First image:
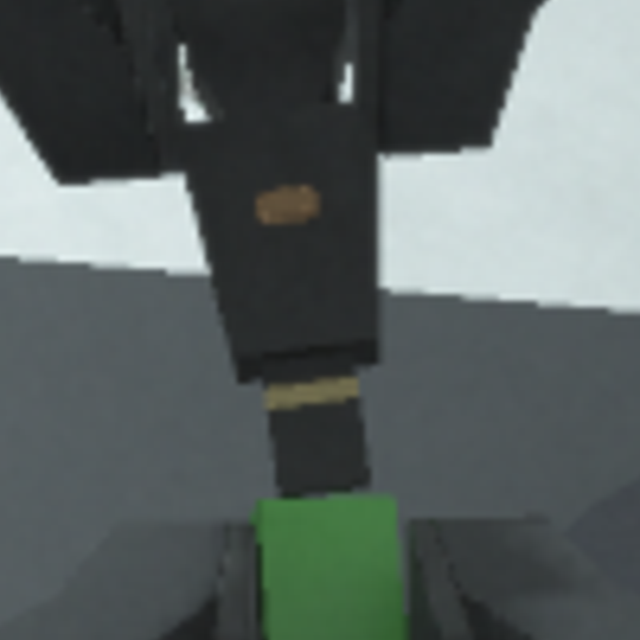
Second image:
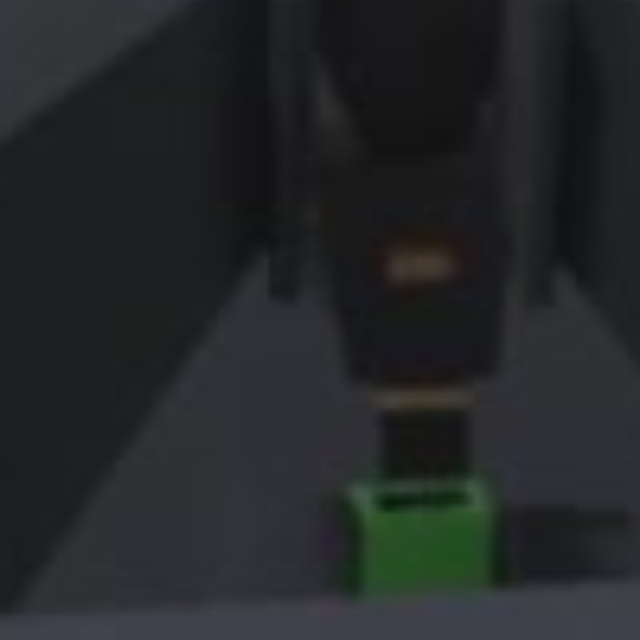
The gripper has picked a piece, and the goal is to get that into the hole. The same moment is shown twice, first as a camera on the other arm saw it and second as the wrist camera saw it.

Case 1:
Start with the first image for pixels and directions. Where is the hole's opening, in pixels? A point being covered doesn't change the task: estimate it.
(321, 506)
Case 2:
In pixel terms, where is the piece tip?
(325, 491)
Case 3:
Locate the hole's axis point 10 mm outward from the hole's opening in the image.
(312, 386)
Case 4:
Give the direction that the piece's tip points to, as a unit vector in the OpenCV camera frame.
[0.12, 0.98, -0.18]
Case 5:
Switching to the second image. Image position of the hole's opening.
(421, 500)
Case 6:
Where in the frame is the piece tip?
(425, 476)
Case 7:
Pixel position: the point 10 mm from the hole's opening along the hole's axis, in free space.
(424, 394)
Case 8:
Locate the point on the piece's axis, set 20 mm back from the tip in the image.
(418, 262)
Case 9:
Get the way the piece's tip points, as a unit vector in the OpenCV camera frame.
[0.04, 0.96, 0.29]
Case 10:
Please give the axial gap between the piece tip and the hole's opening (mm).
1.5
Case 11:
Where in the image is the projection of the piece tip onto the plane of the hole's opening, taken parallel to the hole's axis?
(425, 491)
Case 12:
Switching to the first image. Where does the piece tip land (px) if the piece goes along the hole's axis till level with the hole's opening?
(326, 509)
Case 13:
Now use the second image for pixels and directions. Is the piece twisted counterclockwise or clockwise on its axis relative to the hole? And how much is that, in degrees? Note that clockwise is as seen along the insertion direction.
Hard to tell from this view: somewhere between 26° clockwise and 7° counterclockwise. A closer look or another angle would help.
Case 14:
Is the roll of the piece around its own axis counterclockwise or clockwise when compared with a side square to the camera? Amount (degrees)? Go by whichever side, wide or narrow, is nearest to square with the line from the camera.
Can't tell exactly from this view: probably between 8° clockwise and 24° counterclockwise. I'd look again from closer, or from another side.
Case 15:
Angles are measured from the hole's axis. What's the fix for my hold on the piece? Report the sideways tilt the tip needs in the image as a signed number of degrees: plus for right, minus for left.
-3°
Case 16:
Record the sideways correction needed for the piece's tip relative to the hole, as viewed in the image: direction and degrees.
Left, 3°
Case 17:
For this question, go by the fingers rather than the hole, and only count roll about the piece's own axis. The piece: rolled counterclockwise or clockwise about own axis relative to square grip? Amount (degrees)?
Unclear from this view: probably between 13° clockwise and 20° counterclockwise. A closer look or another angle would help.
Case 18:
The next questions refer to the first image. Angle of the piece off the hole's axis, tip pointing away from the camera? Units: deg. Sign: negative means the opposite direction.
1
